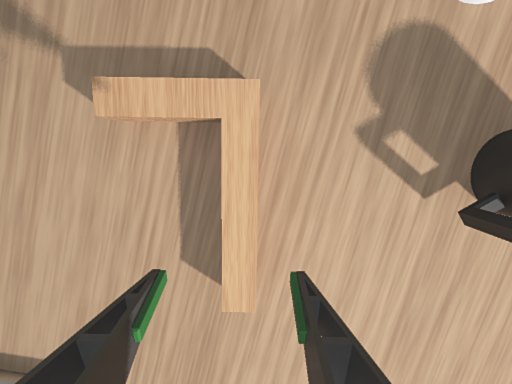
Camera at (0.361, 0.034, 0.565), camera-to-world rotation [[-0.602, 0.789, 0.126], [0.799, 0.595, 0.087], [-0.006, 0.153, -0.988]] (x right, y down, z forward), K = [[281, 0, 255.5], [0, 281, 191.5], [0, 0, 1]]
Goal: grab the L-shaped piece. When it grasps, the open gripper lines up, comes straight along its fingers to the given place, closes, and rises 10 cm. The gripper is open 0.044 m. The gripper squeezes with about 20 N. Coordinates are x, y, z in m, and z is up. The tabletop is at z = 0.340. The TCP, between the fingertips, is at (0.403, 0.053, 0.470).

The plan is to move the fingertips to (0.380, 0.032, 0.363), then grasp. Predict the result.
It's held firmly, and lifts cleanly.
